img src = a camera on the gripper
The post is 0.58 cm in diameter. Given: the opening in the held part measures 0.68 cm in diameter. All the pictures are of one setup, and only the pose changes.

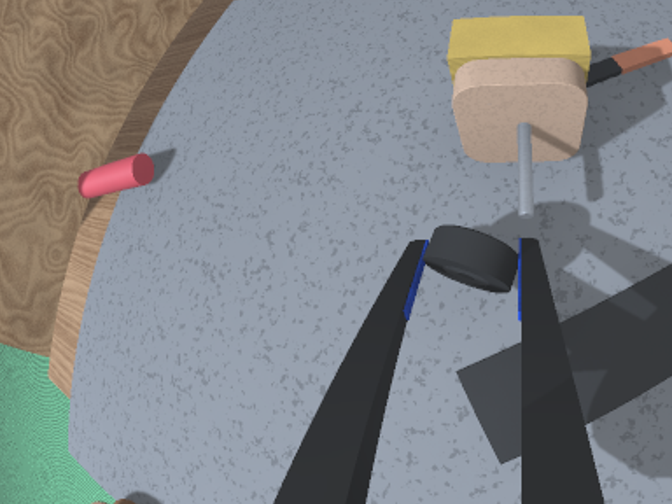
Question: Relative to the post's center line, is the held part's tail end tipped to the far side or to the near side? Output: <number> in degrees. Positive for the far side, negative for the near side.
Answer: +1
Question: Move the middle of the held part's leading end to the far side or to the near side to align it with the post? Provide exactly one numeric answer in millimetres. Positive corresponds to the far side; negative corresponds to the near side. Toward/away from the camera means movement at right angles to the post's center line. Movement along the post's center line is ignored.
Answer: -9
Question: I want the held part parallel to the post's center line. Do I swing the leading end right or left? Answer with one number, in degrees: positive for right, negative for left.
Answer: -18
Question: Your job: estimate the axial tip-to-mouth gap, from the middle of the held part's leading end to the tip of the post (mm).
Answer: 8

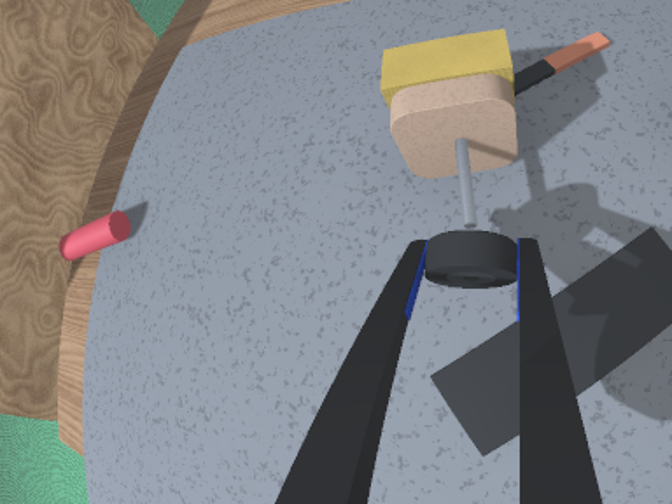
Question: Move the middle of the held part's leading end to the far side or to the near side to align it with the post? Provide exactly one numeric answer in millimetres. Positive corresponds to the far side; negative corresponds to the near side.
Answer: +3
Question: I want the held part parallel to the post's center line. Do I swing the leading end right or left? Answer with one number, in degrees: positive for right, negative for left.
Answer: -8
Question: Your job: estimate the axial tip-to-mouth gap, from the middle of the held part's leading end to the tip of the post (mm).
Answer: 9

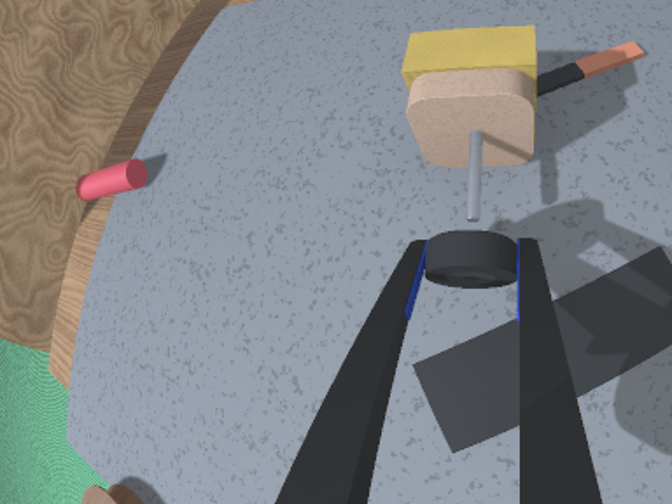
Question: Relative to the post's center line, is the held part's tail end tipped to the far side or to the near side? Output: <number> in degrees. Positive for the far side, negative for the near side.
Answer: 0
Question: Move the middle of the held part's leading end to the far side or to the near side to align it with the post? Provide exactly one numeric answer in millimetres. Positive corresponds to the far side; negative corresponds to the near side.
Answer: 0
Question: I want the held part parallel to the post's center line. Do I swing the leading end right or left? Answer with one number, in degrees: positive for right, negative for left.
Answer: 0
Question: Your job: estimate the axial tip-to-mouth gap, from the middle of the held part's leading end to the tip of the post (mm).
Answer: 11

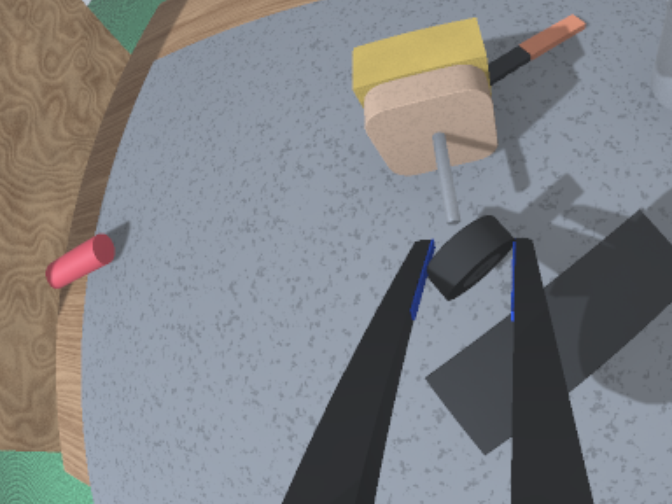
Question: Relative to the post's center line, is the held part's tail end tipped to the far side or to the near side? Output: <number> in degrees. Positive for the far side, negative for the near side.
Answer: +2
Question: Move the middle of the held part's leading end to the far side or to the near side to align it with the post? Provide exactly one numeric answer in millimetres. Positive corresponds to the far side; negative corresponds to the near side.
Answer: -2
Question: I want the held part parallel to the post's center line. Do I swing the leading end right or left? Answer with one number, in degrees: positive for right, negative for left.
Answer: +29
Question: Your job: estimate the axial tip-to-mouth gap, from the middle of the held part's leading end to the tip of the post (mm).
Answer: 9

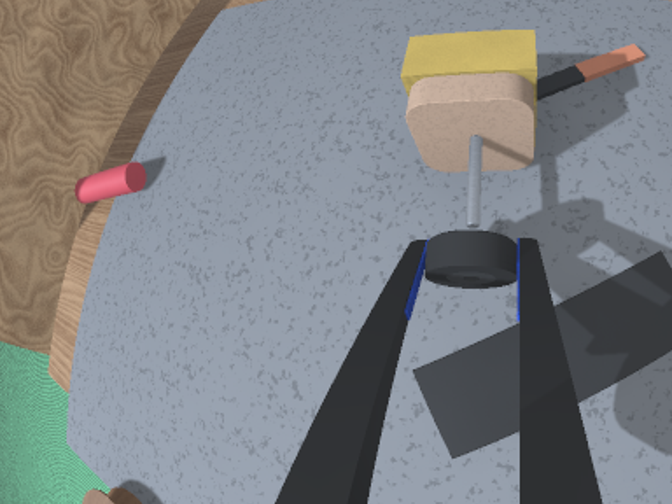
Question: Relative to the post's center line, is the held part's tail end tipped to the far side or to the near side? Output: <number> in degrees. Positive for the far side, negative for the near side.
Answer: 0
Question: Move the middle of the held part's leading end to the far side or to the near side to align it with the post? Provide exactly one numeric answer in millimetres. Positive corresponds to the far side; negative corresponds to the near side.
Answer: 0
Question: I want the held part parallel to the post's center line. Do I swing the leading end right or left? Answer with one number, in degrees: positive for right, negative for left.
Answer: 0
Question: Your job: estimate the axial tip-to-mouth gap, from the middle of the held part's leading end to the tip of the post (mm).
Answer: 8

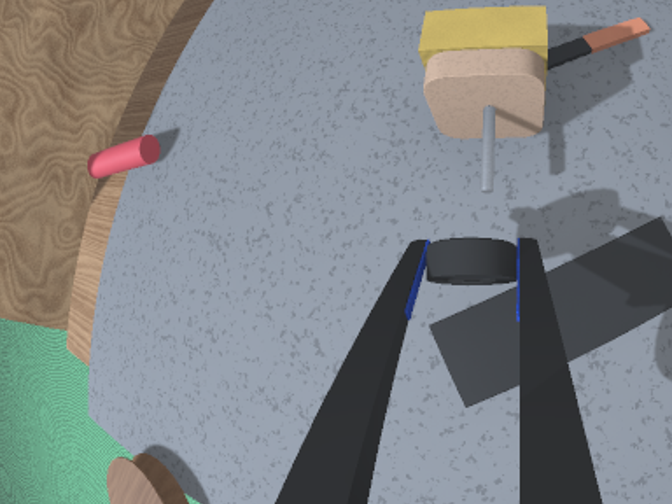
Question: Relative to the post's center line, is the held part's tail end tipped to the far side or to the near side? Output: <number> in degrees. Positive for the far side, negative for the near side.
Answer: +1
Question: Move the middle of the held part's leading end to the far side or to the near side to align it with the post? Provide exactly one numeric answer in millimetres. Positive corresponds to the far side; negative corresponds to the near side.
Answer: +8
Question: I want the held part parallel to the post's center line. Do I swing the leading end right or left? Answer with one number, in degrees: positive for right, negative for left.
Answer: +1
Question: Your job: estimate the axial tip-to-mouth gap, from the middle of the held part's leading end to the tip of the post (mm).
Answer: 26

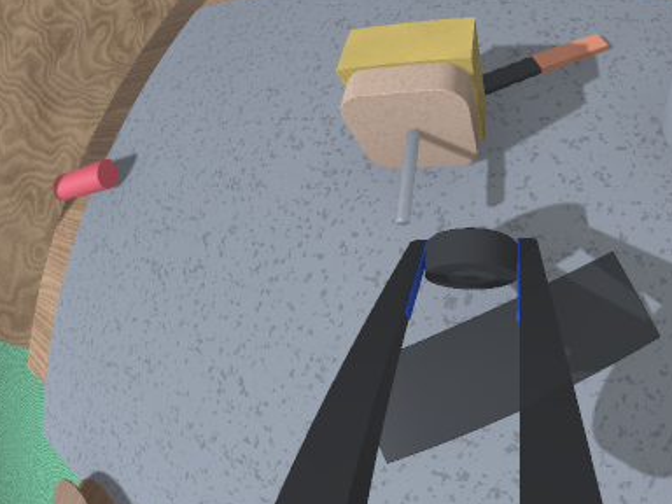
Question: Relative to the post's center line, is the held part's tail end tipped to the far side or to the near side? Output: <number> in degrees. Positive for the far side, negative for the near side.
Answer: -2
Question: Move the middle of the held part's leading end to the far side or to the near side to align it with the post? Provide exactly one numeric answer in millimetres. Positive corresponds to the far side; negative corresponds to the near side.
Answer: -4
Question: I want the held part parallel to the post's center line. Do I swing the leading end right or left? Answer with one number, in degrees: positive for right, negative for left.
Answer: +1
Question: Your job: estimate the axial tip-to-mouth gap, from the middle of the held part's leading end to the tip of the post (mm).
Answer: 5
